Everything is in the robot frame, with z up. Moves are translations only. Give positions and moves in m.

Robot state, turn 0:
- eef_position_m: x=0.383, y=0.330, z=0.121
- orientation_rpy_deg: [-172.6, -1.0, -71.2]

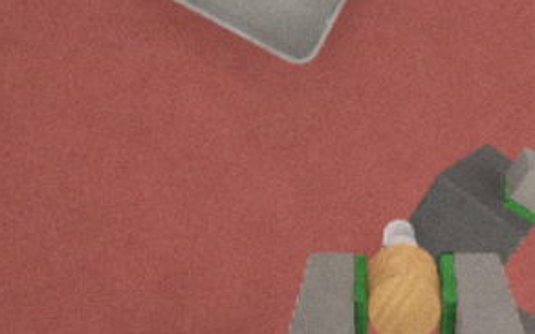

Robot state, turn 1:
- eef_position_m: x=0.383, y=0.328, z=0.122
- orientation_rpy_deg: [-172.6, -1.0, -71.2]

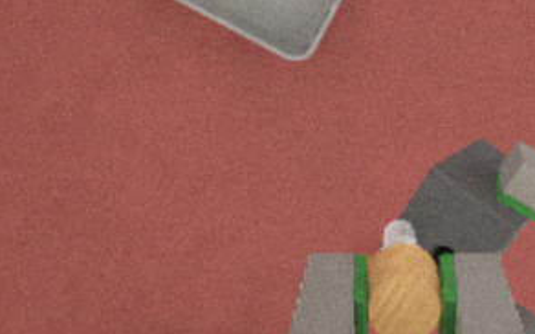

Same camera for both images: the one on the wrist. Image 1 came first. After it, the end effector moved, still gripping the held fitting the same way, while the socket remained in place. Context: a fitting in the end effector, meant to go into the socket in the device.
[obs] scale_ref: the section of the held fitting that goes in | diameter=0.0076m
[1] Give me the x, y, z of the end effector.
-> x=0.383, y=0.328, z=0.122
